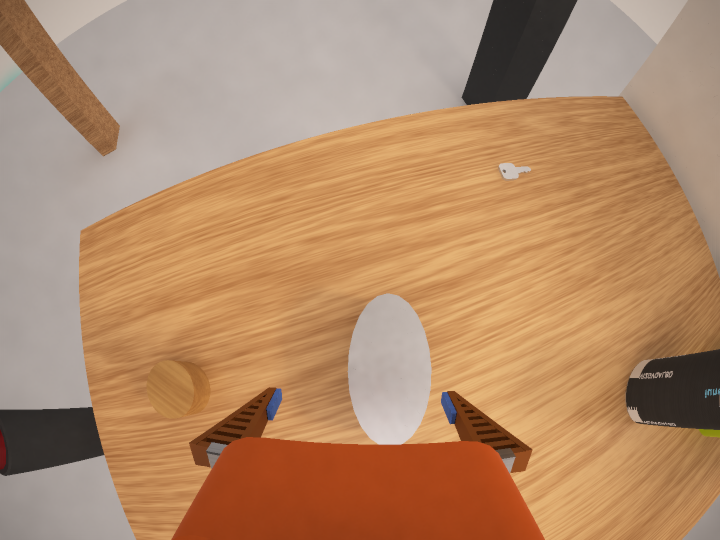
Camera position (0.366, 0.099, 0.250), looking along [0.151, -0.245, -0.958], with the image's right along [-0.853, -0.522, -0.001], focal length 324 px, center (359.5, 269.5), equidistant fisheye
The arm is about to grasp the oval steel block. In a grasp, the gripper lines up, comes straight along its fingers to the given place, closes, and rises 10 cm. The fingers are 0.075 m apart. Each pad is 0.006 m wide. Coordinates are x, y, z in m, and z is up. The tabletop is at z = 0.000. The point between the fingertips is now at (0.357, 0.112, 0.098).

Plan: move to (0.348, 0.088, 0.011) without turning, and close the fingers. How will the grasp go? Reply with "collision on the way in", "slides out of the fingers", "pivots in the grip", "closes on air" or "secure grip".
secure grip
